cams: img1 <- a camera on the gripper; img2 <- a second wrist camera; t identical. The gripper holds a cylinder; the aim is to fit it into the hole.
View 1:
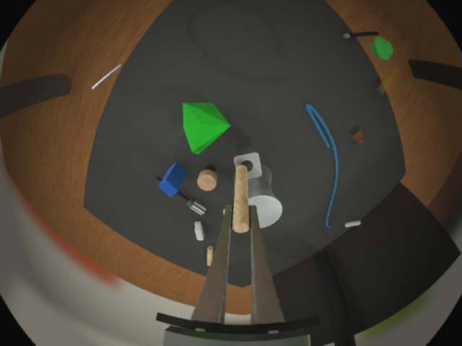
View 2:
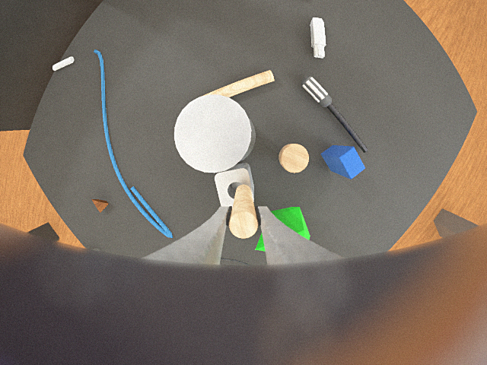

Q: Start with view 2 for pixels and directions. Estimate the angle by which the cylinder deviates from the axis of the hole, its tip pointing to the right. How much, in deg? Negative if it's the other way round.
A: -3
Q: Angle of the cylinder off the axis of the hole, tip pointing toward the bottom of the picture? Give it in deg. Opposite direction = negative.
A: 4
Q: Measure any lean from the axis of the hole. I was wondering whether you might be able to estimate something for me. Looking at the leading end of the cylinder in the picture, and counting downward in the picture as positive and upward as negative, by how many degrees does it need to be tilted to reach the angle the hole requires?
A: -4°
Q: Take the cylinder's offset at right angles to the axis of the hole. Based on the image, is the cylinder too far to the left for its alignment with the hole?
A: No
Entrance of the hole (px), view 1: (246,166)
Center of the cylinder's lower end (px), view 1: (241,169)
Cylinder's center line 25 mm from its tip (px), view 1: (241,181)
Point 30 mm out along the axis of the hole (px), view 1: (248,178)
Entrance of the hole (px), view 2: (236,190)
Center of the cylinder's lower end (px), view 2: (243,191)
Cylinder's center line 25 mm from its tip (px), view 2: (243,197)
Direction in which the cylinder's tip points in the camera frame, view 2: [0.00, -0.13, 0.99]
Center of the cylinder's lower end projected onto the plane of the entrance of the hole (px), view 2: (243,190)
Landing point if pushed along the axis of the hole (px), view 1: (241,166)
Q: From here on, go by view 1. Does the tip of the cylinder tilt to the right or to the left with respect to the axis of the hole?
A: Right
